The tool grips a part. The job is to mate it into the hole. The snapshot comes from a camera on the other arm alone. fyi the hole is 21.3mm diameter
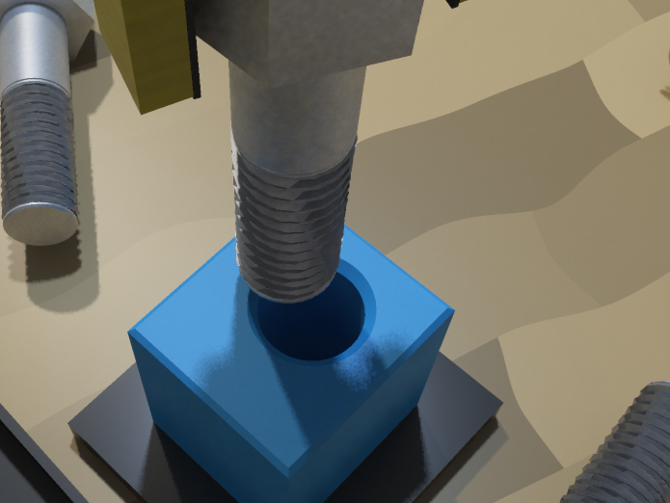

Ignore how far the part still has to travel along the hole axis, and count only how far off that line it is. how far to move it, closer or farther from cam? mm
closer, 6.5 mm

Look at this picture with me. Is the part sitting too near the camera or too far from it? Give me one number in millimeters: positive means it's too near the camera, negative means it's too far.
-6.5 mm

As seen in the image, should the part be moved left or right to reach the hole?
Right
